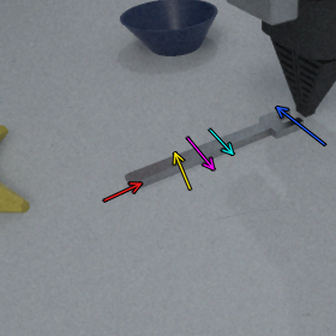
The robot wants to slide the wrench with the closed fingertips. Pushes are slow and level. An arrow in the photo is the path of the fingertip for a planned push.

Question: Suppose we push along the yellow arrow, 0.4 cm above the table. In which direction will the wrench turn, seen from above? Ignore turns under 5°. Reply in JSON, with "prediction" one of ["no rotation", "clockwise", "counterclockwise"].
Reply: {"prediction": "clockwise"}
